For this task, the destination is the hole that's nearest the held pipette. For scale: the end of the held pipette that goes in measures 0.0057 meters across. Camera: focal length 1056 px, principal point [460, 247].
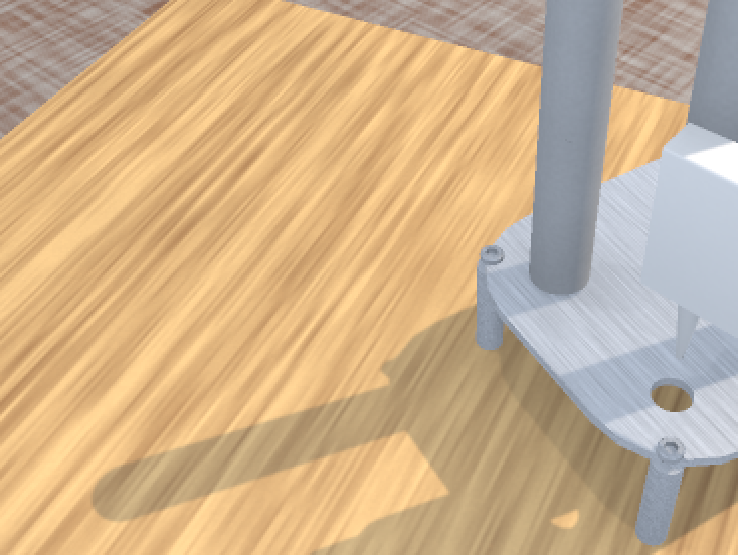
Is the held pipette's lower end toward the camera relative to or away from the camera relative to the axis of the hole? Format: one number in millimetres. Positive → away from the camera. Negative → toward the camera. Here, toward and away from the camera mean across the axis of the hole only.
0.2
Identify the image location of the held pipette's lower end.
[679, 356]
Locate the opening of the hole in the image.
[672, 394]
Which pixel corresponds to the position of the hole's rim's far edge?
[675, 378]
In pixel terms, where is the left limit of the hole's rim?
[650, 389]
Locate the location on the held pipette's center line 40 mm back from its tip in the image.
[727, 140]
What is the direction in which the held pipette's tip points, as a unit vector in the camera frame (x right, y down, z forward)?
[0.00, 0.72, 0.70]
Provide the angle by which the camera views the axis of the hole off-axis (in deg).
39 deg
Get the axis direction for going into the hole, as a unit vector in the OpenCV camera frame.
[0.00, 0.72, 0.70]
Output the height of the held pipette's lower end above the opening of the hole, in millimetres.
8.8 mm
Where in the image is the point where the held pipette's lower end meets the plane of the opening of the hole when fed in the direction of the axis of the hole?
[670, 393]
